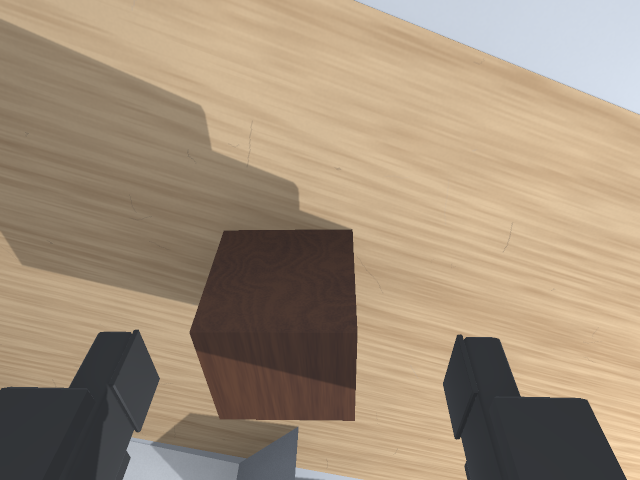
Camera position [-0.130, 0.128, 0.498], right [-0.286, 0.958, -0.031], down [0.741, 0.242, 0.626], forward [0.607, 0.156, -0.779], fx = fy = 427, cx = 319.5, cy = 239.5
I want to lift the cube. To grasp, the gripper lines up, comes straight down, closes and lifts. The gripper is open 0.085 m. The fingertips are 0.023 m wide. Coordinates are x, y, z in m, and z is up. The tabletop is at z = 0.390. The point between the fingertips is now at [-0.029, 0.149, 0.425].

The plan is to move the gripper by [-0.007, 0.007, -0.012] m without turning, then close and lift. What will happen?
It's held firmly, and lifts cleanly.

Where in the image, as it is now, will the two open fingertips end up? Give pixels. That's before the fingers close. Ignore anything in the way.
[188, 312] and [472, 316]
